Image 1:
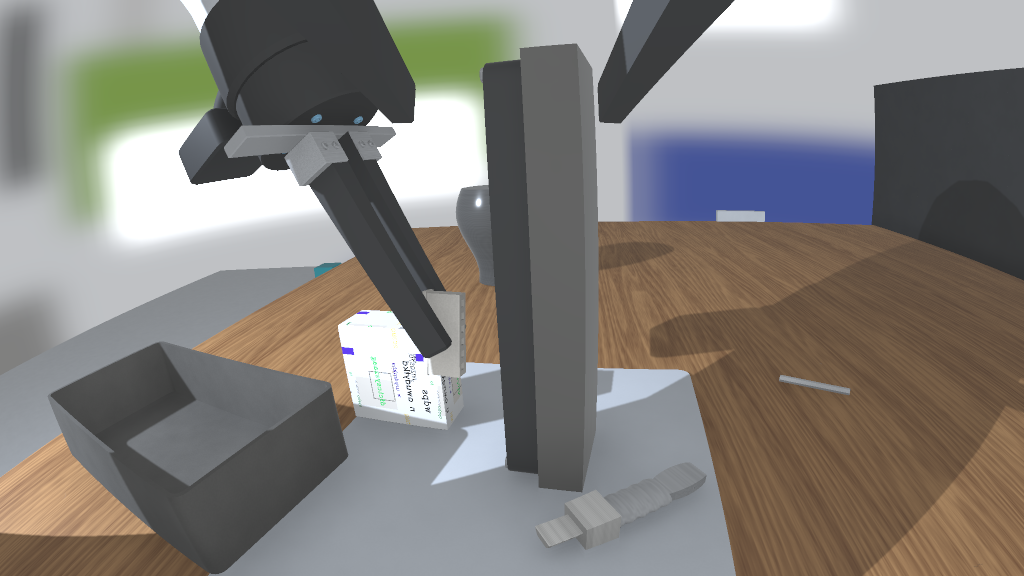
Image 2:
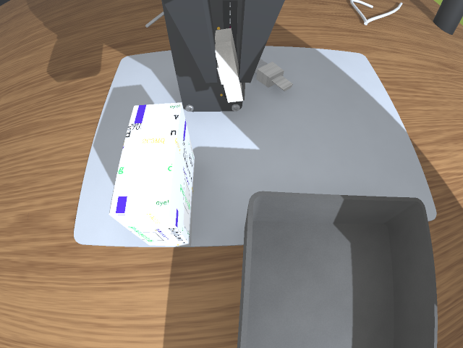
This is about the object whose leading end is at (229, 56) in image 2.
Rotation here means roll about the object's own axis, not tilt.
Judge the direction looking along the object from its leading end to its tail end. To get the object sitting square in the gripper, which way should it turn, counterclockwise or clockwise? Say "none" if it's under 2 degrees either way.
counterclockwise

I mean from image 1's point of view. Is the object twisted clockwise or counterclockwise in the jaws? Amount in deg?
10 degrees clockwise

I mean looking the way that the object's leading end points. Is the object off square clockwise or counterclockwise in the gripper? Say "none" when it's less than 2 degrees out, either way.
counterclockwise
